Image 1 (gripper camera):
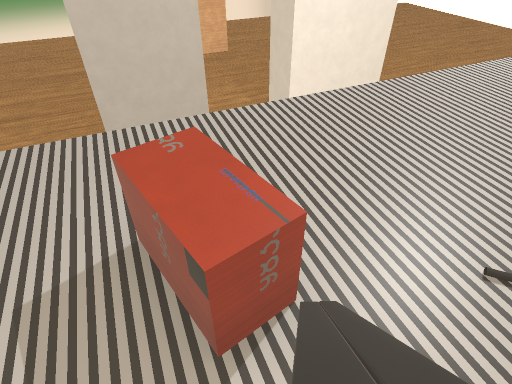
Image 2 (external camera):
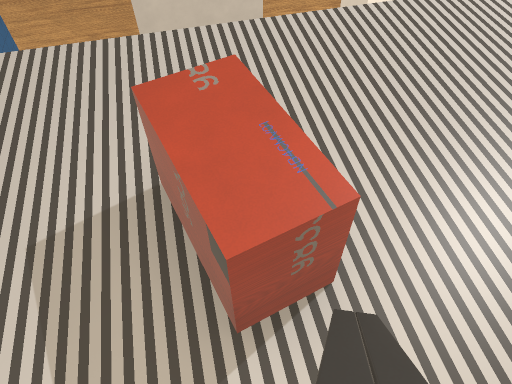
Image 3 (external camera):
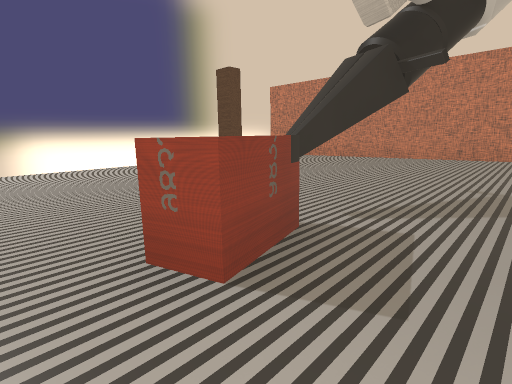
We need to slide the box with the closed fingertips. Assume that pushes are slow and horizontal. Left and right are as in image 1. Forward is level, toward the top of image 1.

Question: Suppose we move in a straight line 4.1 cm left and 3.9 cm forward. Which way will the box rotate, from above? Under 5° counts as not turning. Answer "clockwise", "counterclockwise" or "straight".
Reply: clockwise

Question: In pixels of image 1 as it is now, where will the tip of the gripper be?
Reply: (213, 240)

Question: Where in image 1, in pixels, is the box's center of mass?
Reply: (205, 228)

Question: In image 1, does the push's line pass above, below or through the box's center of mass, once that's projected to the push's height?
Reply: Below it

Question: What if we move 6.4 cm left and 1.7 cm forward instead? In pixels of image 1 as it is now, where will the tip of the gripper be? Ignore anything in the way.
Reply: (150, 280)

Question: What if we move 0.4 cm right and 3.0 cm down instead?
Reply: (318, 358)

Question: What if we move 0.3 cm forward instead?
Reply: (316, 311)

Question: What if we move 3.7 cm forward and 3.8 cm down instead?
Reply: (299, 291)

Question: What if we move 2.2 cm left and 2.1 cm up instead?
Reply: (257, 286)
